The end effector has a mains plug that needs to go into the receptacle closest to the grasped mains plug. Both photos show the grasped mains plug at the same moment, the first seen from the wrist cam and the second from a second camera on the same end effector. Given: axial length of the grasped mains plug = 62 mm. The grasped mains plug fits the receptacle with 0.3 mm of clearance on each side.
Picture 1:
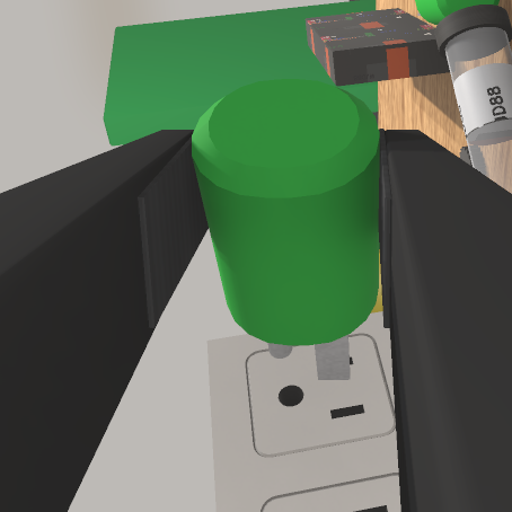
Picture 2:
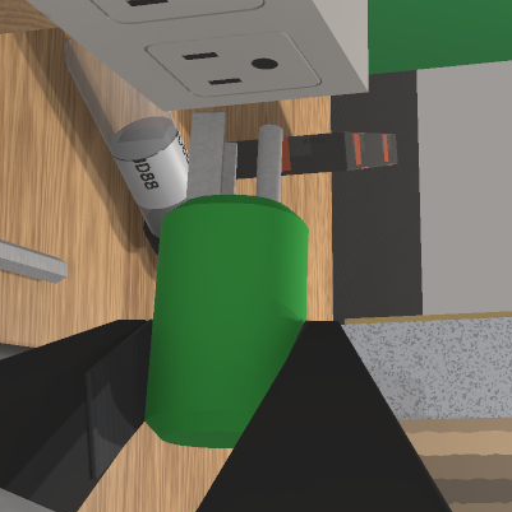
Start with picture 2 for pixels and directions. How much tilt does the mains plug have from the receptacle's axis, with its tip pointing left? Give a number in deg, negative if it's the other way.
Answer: -2

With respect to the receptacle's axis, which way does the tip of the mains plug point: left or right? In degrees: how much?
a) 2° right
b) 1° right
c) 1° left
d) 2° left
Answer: a

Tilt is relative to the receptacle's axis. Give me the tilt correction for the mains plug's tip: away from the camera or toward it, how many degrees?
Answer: Toward the camera, 7°

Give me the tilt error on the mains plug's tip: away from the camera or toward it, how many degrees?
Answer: Away from the camera, 7°

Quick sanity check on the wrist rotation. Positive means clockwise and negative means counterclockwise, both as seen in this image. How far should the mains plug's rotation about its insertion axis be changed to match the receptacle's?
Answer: -11°

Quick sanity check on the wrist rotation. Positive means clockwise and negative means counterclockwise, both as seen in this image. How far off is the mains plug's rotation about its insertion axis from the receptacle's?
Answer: 11°
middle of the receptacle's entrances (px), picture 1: [318, 390]
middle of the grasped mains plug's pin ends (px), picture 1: [309, 349]
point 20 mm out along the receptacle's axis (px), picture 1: [312, 328]
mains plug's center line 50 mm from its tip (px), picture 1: [290, 179]
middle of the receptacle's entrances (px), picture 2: [237, 66]
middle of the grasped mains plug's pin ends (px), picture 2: [241, 128]
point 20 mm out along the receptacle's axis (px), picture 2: [235, 161]
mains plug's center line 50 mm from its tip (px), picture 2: [227, 372]
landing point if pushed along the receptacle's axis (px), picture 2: [242, 68]
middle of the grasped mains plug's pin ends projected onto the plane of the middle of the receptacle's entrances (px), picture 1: [313, 388]

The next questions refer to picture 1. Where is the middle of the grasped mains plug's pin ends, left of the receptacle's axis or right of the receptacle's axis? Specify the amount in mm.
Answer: left, 1.0 mm

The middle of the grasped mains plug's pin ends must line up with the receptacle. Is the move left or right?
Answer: right
